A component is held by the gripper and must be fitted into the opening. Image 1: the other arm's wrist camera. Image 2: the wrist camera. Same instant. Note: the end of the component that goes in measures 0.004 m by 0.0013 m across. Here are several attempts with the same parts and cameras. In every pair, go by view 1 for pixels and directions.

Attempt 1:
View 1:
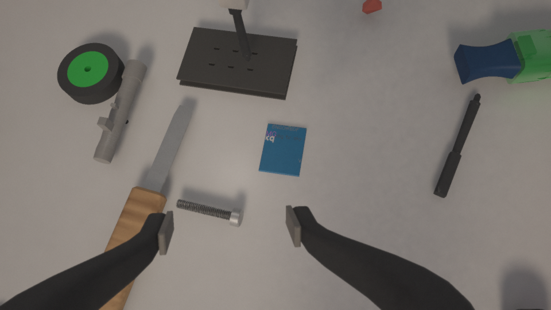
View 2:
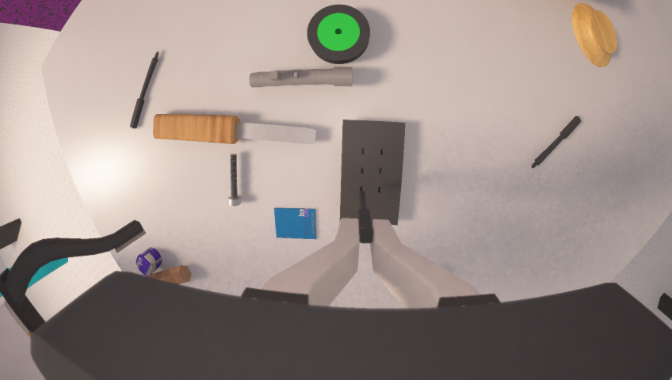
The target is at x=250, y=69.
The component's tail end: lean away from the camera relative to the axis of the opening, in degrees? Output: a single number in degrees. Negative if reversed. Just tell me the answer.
0
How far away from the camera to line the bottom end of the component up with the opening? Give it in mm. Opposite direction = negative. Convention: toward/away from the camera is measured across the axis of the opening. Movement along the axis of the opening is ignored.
0.0
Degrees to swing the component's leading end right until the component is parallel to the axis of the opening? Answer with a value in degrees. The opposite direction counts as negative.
0

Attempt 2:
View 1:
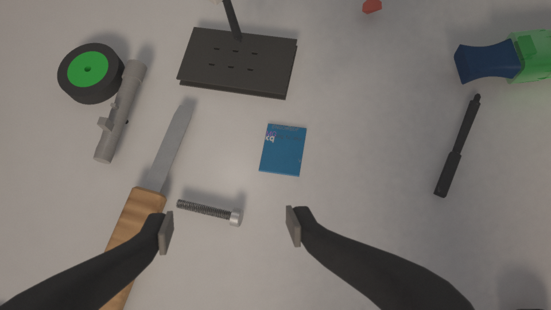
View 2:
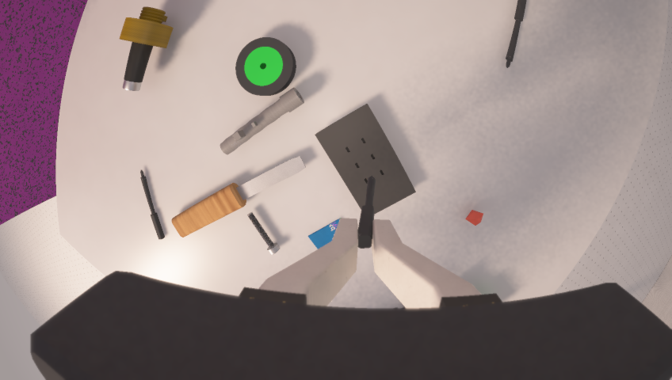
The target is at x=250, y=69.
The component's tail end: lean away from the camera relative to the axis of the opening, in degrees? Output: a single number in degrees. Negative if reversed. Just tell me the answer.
-8
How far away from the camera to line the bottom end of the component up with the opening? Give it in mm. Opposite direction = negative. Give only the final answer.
-9.1

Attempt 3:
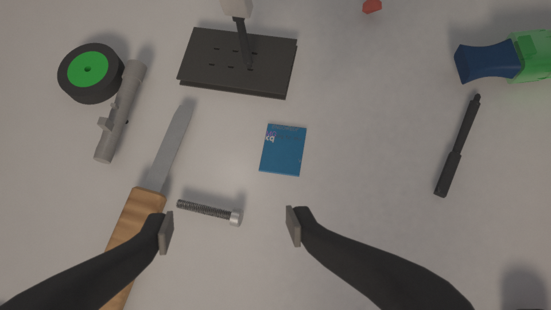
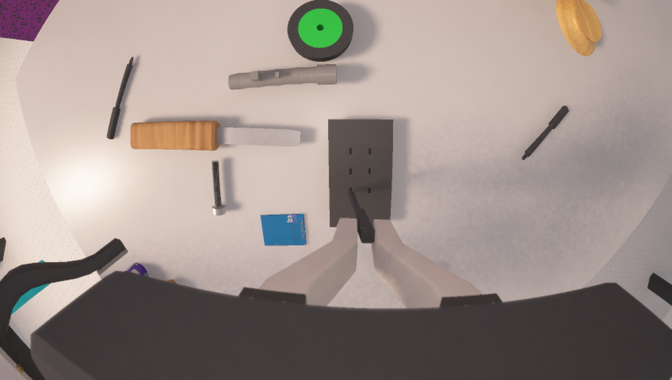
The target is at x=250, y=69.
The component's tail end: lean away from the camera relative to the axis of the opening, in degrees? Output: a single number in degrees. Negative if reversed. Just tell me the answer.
2
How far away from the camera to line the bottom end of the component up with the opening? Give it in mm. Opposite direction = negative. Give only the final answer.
0.9
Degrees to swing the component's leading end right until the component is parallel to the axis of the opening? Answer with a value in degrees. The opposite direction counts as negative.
1
